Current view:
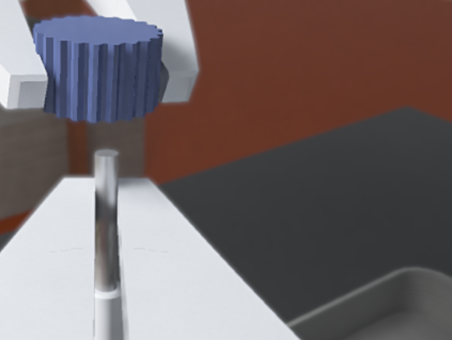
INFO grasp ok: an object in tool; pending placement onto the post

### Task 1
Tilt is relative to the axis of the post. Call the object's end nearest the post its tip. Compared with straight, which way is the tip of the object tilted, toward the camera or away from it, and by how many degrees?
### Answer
Away from the camera, 6°

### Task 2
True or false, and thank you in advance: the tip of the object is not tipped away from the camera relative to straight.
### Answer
False

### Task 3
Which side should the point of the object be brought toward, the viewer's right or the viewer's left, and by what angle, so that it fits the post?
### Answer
The viewer's right, 2°

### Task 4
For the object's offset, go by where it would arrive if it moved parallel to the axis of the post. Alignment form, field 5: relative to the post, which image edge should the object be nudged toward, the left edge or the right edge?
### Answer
Right edge

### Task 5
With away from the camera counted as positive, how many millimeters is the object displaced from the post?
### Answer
-2 mm
